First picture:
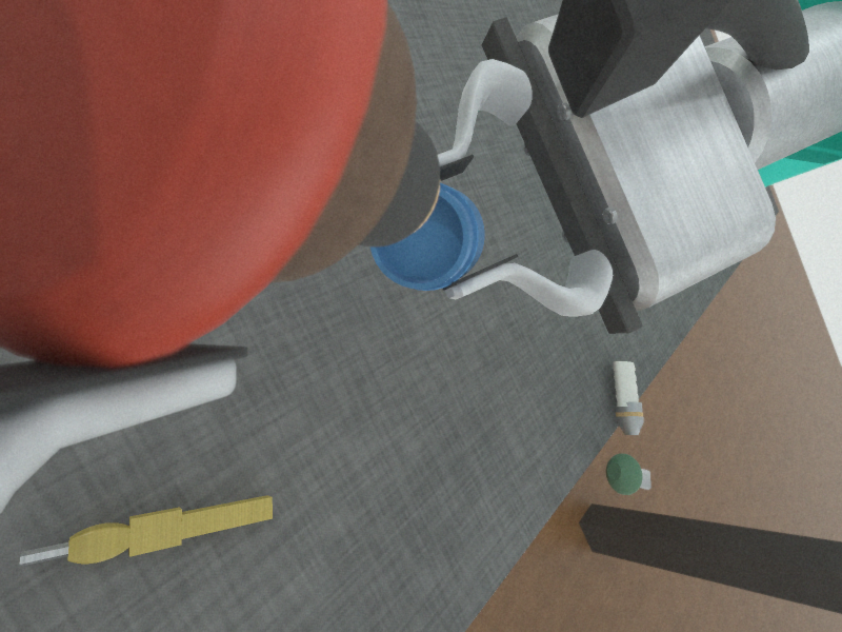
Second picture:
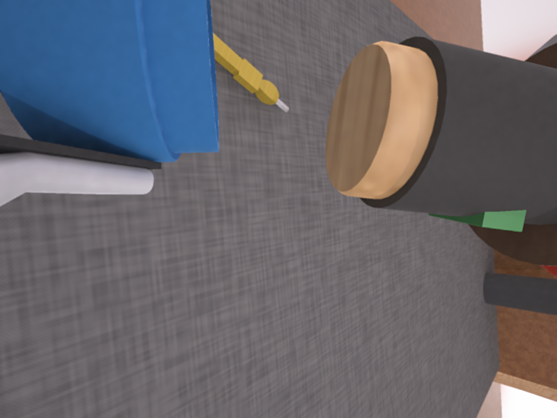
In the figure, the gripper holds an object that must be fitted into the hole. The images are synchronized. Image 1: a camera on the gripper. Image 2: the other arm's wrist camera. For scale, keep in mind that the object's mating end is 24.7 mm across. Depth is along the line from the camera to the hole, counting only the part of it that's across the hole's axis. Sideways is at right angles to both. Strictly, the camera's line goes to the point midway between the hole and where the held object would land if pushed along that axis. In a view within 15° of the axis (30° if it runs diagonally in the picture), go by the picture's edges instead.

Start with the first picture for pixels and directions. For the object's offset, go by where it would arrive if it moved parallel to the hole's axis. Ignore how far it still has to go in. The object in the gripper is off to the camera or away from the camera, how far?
Away from the camera, 2 mm.

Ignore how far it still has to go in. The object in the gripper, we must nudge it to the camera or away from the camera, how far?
To the camera, 2 mm.

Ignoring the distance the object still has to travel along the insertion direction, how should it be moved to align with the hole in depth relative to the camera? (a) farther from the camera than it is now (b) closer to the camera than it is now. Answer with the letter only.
b

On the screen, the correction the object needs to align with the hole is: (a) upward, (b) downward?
(b) downward

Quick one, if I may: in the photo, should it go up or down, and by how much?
Down, 12 mm

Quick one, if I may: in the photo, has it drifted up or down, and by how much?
Up, 12 mm

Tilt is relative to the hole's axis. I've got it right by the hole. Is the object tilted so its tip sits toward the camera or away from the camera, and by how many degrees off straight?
Tip toward the camera, 6°

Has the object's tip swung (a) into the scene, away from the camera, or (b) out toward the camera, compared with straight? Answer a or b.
b

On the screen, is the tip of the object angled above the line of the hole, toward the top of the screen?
No

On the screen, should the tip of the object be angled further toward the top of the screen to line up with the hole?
Yes
